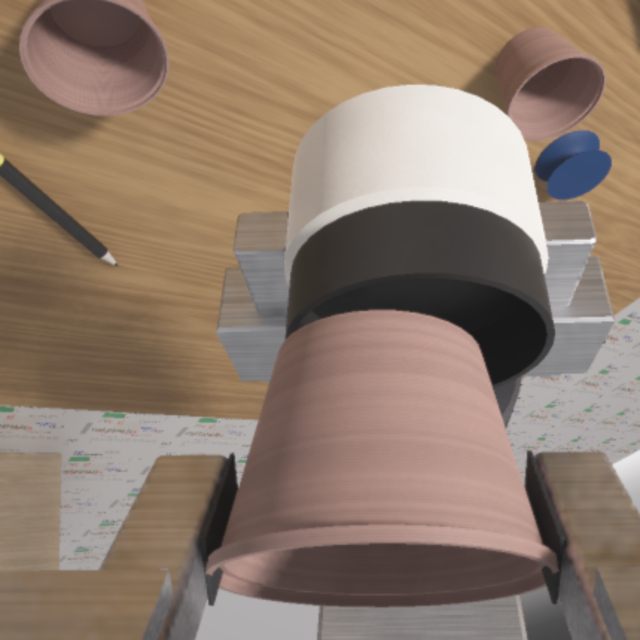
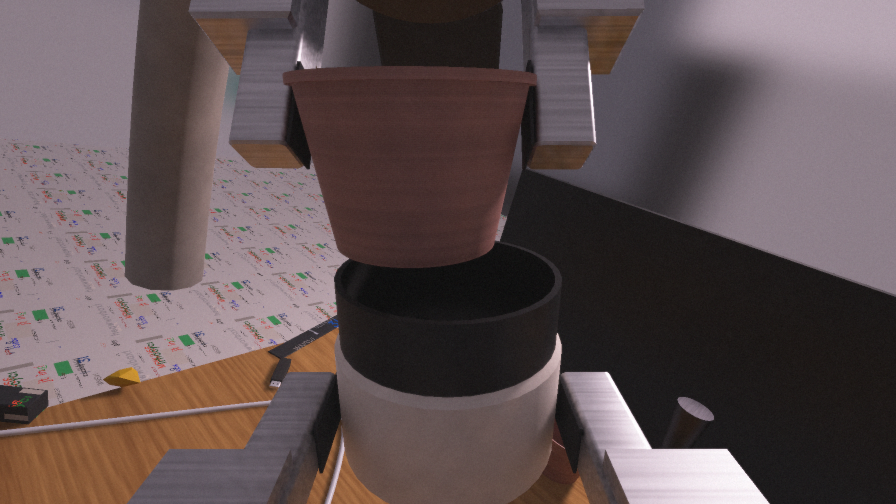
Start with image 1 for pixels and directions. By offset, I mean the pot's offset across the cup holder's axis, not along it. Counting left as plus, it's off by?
8.1 mm
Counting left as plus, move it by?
-8.1 mm
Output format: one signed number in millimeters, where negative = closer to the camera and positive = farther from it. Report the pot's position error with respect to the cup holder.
-5.4
